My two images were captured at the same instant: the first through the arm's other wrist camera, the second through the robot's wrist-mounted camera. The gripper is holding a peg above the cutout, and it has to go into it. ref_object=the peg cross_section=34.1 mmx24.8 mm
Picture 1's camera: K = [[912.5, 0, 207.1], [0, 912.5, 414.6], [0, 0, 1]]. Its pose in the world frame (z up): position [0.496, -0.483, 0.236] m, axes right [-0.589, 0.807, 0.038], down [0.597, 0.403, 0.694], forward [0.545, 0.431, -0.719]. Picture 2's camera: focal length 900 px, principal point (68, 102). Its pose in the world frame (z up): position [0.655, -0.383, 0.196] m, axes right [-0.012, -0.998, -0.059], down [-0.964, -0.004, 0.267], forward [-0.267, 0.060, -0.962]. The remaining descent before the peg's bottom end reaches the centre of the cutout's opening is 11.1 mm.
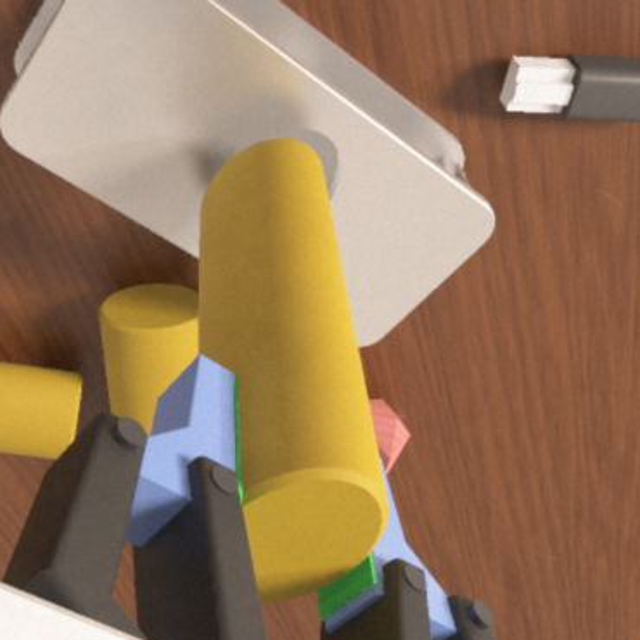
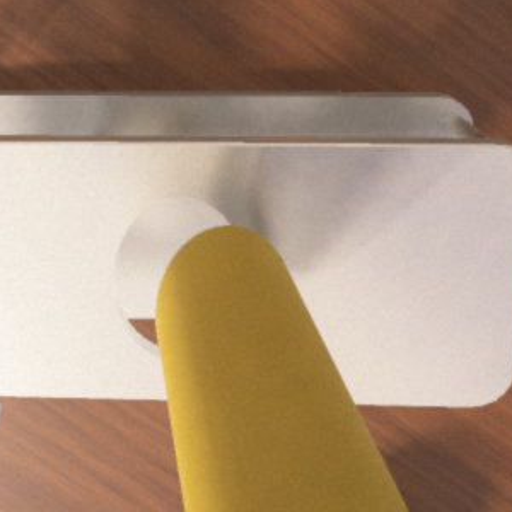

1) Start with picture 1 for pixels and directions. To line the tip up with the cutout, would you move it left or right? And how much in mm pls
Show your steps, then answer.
Tip at (260, 198), cutout at (279, 189)
Gap along the axis ≈ 11.1 mm
Pushed straight in, it lands at (256, 174)
Its miss has a component of 20.3 px left
Scale that way ≈ 4.13 px/mm
Offset = 20.3 / 4.13 = 4.9 mm
Answer: 4.9 mm right
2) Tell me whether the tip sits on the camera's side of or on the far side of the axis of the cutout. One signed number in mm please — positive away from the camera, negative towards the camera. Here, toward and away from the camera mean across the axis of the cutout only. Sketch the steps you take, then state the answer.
Picture 1: tip at (260, 198), cutout at (279, 189)
Picture 2: tip at (223, 310), cutout at (179, 281)
Let g be the gap along the axis, d the offset away from picture 1's camera, and s the offset to the right in picture 1
s ≈ -4.9 mm
In picture 1 it looks 1.0 mm out along the axis: 0.51 g + 0.86 d + 0.02 s = 1.0
In picture 2 it looks 5.9 mm out along the axis: 0.45 g - 0.69 d + 0.56 s = 5.9
Solving: g = 11.1 mm, d = -5.3 mm
Answer: -5.3
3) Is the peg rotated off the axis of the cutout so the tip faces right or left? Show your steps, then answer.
Tip at (260, 198)
50 mm back along its center line: (271, 327)
If it were straight, that would be at (280, 333)
The difference has a component of 8.2 px left
At about 5.19 px/mm, that's 8.2 / 5.19 = 1.6 mm
Its back end leans asin(1.6 / 50) = 2° that way, so its tip points right
Answer: Right
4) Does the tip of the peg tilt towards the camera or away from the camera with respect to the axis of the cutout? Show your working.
Tip at (260, 198)
50 mm back along its center line: (271, 327)
If it were straight, that would be at (280, 333)
The difference has a component of 6.8 px towards the camera
At about 4.02 px/mm, that's 6.8 / 4.02 = 1.7 mm
Its back end leans asin(1.7 / 50) = 2° that way, so its tip points away from the camera
Answer: Away
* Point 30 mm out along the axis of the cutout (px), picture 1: (292, 259)
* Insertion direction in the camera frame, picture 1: [-0.04, -0.69, 0.72]
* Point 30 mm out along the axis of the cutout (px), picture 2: (190, 366)
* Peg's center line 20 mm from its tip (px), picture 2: (243, 371)
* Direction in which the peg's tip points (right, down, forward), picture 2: [0.01, -0.27, 0.96]
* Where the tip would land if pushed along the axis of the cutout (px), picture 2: (217, 281)
